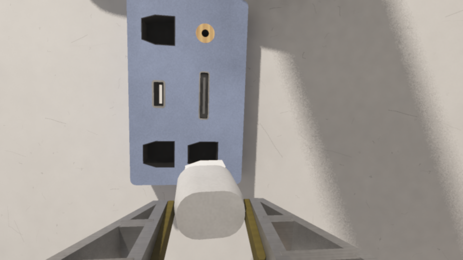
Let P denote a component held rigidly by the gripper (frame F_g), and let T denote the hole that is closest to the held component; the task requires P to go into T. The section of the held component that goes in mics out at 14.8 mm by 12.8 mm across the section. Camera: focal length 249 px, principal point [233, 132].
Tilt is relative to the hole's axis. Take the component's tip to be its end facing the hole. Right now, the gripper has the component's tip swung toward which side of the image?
Left

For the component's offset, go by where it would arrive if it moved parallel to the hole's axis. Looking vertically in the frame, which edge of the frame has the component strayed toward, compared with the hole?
The bottom edge

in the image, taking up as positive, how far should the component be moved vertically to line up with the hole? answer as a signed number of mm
+1.0 mm

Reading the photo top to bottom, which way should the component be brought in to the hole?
Toward the top
